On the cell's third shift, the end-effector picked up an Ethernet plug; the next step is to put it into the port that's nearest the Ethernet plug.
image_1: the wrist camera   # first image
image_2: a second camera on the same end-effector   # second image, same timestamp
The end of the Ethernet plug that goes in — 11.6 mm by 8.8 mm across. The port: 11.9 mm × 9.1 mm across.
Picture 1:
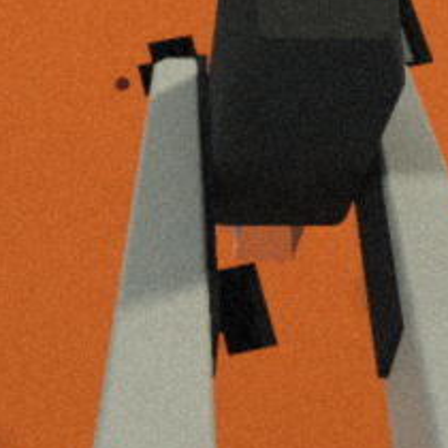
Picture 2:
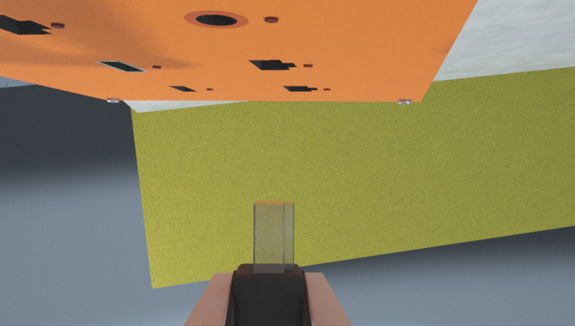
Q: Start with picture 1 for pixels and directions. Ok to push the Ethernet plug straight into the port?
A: Not yet. Turn the Ethernet plug 13° counterclockwise, as seen from its rear end. Move the Ethernet plug 1.4 mm right and 2.0 mm towards the camera. Then guide it straight in.
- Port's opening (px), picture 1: (241,308)
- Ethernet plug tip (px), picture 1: (260,213)
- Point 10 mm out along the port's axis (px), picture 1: (249,285)
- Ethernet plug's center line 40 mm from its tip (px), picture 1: (301,58)
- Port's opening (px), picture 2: (270,65)
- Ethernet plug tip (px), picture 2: (269,201)
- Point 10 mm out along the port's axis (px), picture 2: (268,110)
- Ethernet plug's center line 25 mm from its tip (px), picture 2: (268,313)
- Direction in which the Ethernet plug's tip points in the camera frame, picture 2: [0.01, -1.00, 0.01]
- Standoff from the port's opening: 30.2 mm
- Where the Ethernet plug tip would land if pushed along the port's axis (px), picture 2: (272,67)
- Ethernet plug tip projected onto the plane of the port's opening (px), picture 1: (236,291)
